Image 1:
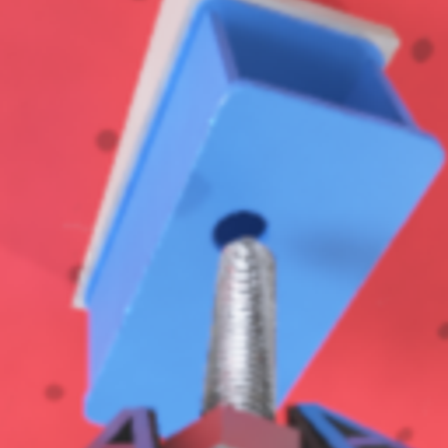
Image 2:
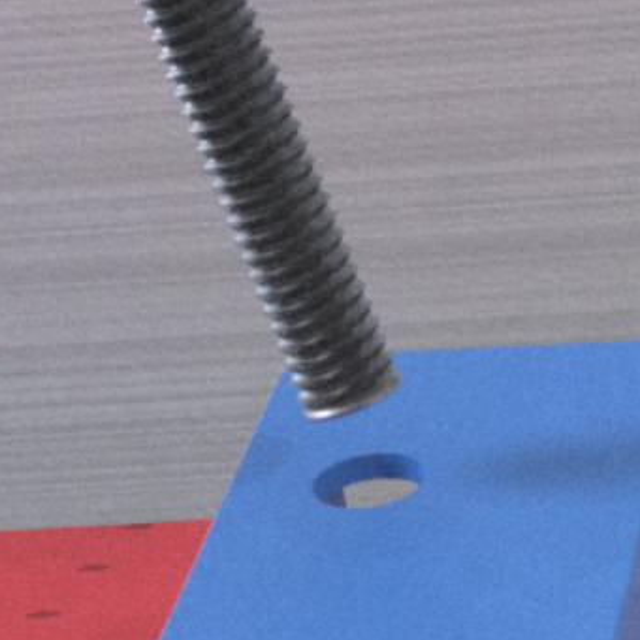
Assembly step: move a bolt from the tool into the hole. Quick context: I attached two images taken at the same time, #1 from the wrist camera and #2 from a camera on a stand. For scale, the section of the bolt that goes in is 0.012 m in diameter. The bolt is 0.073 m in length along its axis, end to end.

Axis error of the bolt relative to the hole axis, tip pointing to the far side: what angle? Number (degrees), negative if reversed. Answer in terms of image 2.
-11

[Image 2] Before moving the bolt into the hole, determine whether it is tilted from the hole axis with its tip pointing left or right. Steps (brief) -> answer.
Tip at [354, 400]
30 mm back along its center line: [253, 148]
If it were straight, that would be at [310, 149]
The difference has a component of 56.4 px left
At about 9.35 px/mm, that's 56.4 / 9.35 = 6.0 mm
Its back end leans asin(6.0 / 30) = 12° that way, so its tip points right
So: right

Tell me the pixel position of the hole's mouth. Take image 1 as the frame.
[240, 234]

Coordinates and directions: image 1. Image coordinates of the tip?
[247, 263]

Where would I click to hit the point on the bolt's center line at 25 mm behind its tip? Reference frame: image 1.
[243, 325]

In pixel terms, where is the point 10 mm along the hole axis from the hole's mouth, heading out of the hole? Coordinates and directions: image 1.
[247, 263]

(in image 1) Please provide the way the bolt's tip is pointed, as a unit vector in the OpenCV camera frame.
[0.17, -0.48, 0.86]

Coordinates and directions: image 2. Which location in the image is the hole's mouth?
[368, 480]

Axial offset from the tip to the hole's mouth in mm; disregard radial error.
10.1 mm

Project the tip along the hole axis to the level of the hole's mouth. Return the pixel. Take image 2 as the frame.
[368, 480]

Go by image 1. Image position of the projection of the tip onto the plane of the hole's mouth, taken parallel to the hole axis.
[240, 234]
